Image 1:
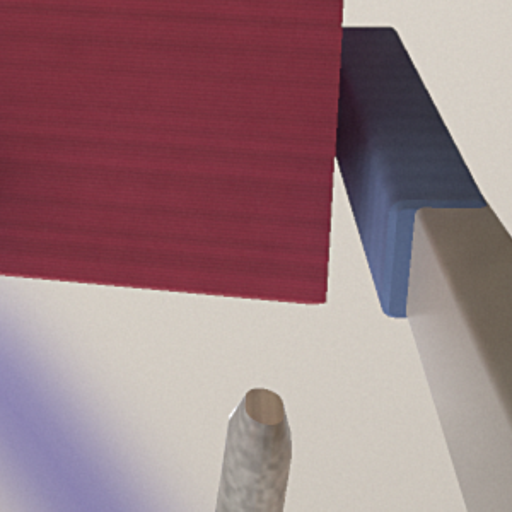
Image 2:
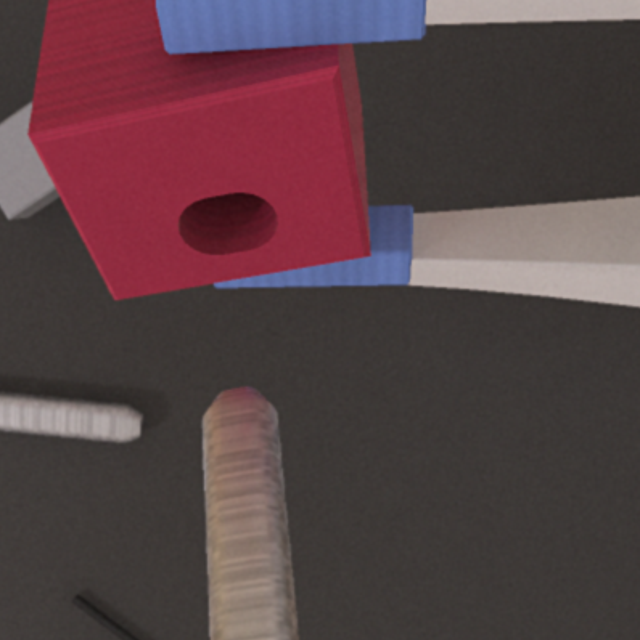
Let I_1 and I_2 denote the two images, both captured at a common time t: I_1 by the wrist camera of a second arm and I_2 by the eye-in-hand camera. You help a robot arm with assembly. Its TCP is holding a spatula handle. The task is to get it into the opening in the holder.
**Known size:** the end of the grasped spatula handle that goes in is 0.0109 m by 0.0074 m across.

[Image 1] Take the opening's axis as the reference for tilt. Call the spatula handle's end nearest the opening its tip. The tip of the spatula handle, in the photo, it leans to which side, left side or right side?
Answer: right
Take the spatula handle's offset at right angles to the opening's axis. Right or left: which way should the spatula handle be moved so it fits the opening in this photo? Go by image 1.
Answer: left
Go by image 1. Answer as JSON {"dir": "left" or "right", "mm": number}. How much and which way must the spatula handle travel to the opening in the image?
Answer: {"dir": "left", "mm": 8}
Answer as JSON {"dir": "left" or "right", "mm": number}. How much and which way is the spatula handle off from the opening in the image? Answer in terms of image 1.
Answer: {"dir": "right", "mm": 8}
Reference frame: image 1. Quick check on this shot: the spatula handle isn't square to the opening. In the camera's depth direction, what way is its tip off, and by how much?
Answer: Away from the camera, 5°
